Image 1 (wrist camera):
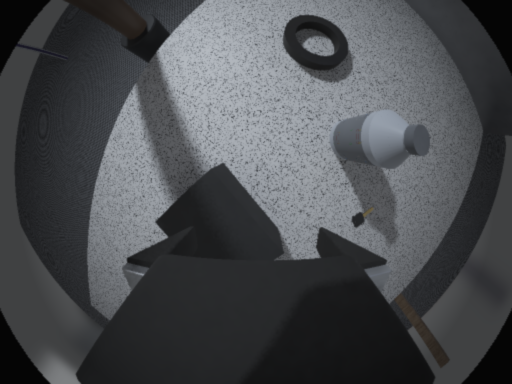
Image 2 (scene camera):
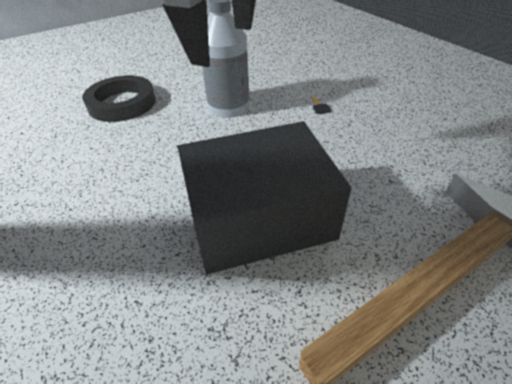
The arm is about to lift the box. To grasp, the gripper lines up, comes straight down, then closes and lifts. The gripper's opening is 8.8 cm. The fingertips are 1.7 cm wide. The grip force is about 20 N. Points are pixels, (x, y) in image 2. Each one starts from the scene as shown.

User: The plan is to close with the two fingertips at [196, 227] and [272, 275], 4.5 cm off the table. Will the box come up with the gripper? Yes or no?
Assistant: No

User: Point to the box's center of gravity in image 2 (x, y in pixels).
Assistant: [258, 192]

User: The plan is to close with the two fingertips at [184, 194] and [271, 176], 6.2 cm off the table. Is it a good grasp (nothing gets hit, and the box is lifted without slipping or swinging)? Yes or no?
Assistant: No
